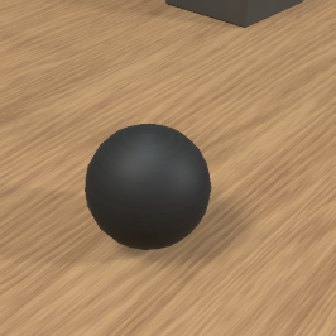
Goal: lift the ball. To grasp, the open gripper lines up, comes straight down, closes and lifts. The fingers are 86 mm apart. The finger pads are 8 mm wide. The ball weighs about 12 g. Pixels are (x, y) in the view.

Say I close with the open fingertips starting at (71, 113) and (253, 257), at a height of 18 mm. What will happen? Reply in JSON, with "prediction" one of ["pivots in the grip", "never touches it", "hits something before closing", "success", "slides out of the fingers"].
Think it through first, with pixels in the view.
Way in: clear.
The fingers overlap it by 16 mm from their tips.
Width at the pads: 33 mm
Once gripped, the pads press on it about 10° from head-on.
Weight: about 12 g
Center of mass: (147, 186), 3 mm horizontally from the middle of where it's gripped
The pads can hold that.
Answer: {"prediction": "success"}
